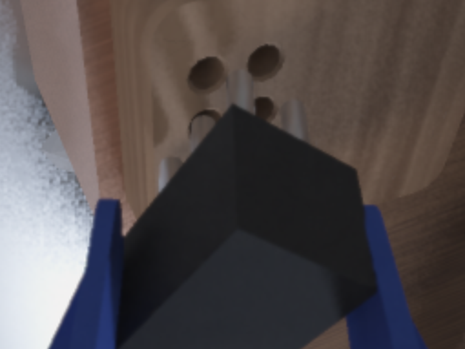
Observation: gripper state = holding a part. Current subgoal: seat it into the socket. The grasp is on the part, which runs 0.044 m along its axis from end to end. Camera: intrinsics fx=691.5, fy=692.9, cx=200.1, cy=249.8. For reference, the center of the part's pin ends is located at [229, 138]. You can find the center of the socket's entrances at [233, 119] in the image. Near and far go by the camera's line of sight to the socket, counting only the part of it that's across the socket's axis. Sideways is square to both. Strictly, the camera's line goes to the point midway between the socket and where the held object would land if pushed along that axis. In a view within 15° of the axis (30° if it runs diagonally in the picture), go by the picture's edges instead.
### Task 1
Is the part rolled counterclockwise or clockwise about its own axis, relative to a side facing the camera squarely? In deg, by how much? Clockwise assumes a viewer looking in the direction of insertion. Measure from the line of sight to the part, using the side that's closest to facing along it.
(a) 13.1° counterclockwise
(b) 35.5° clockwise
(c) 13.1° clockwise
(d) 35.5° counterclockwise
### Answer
b
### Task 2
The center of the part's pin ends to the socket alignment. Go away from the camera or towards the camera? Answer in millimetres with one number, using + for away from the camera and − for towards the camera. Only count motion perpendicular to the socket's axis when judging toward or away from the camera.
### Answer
3.9
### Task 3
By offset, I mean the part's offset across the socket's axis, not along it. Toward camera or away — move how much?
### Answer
3.9 mm away from the camera.
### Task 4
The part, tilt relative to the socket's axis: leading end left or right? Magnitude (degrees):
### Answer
20.0° right
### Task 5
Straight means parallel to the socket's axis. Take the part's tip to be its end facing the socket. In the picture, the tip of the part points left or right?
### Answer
right
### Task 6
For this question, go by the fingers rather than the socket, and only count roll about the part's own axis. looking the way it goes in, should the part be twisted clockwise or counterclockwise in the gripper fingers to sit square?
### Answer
counterclockwise
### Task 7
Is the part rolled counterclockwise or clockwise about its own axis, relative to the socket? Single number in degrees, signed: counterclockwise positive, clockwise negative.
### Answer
-30.8
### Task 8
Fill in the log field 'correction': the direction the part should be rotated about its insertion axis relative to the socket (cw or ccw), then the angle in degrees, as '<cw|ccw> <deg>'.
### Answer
ccw 30.8
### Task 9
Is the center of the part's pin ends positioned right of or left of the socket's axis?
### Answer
Left
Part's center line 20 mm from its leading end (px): [232, 212]
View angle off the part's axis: 39.8°
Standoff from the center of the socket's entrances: 7.5 mm
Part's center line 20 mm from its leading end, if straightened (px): [275, 206]
